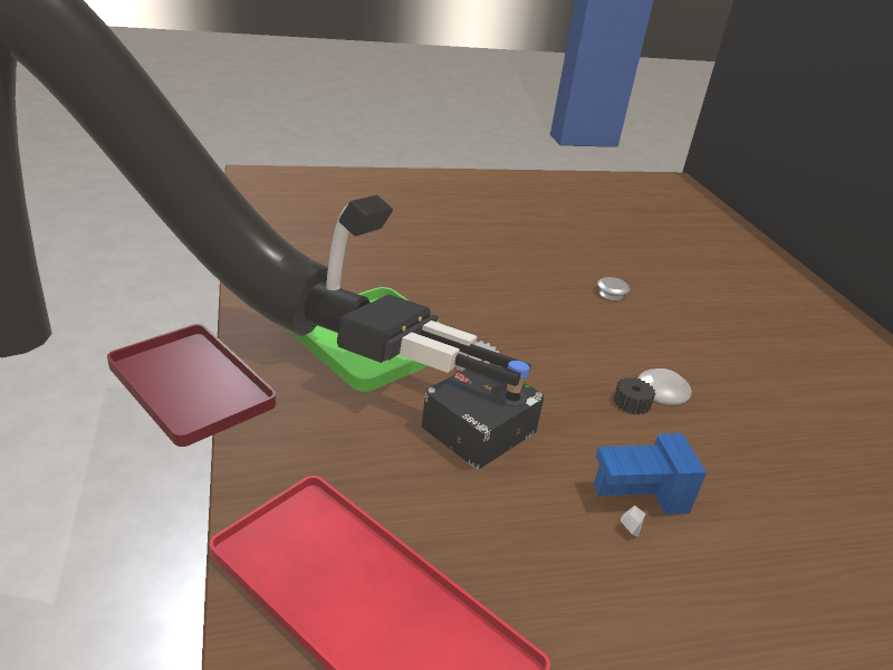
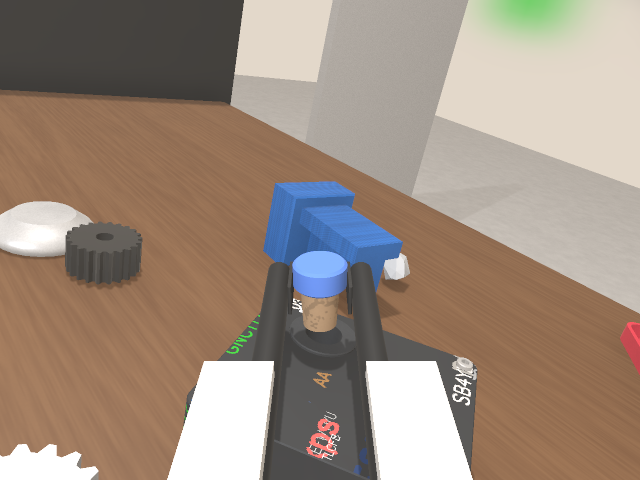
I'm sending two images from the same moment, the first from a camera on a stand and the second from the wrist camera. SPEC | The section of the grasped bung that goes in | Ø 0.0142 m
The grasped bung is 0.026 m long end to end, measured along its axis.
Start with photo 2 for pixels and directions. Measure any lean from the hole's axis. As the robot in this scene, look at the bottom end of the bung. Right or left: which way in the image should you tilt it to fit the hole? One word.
left
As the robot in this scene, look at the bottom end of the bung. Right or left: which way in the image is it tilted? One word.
right
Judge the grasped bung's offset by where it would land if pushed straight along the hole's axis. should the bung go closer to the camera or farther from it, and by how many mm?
farther from the camera, 2 mm
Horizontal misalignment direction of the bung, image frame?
left
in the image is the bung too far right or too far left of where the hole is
too far left
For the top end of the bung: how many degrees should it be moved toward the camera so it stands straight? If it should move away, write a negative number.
-3°
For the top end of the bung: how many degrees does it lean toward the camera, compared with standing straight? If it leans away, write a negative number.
+3°
